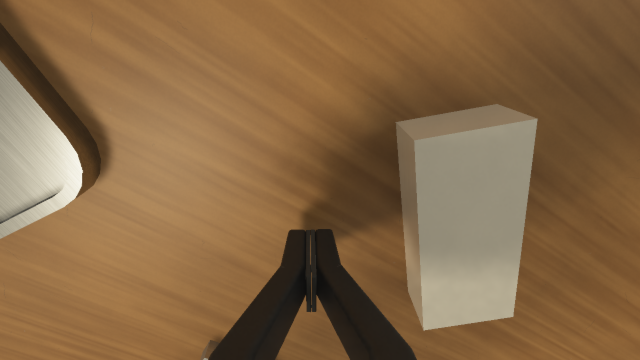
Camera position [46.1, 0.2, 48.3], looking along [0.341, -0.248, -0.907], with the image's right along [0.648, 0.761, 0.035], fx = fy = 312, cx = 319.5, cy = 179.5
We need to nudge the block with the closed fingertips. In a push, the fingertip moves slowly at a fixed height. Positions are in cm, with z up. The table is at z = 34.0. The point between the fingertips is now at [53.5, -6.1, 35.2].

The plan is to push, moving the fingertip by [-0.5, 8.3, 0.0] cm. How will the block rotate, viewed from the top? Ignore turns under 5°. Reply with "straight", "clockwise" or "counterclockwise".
clockwise
